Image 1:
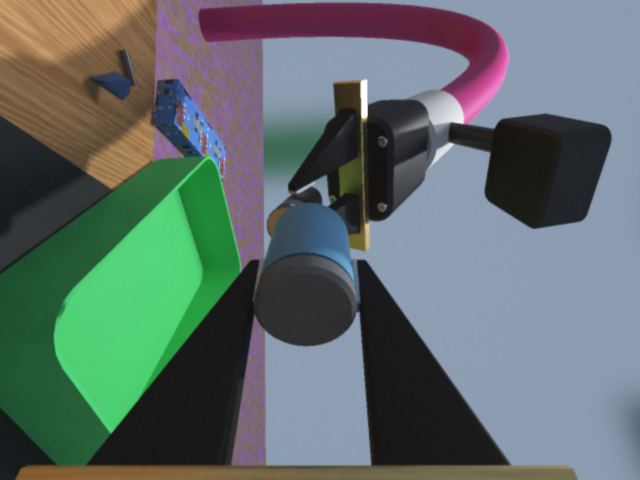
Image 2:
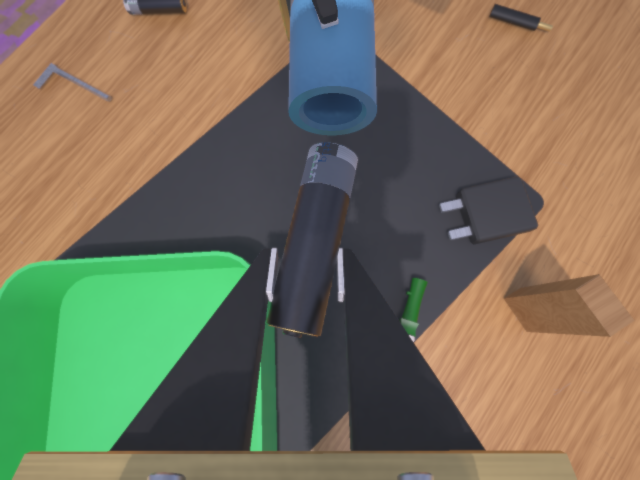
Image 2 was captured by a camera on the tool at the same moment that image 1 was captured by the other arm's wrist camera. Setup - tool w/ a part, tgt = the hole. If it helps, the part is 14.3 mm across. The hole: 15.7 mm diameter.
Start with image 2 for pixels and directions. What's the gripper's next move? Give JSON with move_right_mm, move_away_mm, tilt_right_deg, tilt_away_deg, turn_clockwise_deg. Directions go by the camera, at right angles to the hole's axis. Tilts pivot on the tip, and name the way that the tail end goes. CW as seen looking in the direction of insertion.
{"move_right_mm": -0.2, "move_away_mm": -8.1, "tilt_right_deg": 12, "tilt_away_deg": 5, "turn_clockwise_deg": 0}
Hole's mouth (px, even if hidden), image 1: (310, 237)
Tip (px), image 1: (287, 226)
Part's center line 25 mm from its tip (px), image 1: (299, 211)
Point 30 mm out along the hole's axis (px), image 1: (313, 201)
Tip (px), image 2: (333, 155)
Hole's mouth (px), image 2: (332, 113)
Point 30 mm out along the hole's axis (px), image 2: (333, 223)
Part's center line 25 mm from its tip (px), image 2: (314, 237)
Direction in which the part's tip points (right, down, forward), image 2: [0.21, -0.95, 0.23]
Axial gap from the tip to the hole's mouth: 8 mm
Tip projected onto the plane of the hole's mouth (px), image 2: (333, 129)
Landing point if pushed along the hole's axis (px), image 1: (284, 238)
